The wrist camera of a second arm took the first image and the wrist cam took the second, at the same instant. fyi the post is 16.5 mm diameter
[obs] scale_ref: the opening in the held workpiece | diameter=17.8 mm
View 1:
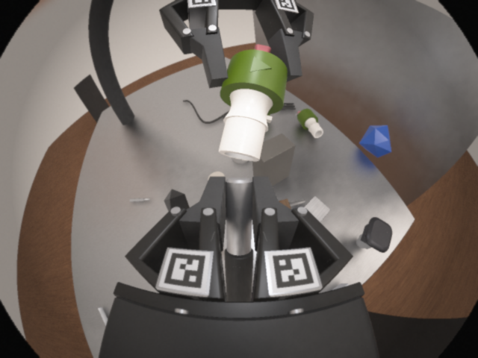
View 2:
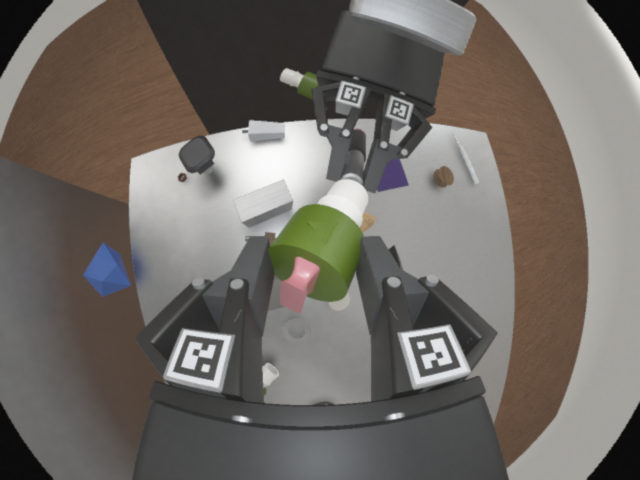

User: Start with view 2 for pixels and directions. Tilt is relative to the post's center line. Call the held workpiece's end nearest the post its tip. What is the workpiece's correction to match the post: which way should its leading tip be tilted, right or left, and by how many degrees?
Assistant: Left, 13 degrees
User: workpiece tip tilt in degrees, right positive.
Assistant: 13
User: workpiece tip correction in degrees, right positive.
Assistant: -13
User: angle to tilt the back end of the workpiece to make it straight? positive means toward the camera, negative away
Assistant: +5°
